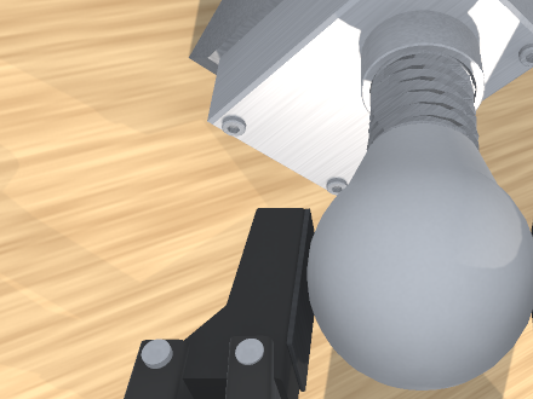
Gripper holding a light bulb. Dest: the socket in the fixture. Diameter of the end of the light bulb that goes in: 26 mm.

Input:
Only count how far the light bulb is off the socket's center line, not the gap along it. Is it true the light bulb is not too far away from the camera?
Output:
Yes
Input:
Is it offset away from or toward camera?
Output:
Toward
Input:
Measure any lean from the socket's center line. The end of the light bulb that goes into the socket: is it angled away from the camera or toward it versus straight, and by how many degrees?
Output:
Away from the camera, 2°
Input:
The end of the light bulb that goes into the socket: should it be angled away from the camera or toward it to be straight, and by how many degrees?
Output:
Toward the camera, 2°
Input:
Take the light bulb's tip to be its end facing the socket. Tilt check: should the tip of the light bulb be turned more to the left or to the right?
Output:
left
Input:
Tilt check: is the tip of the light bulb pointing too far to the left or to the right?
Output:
right
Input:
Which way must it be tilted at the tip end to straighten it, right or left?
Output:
left
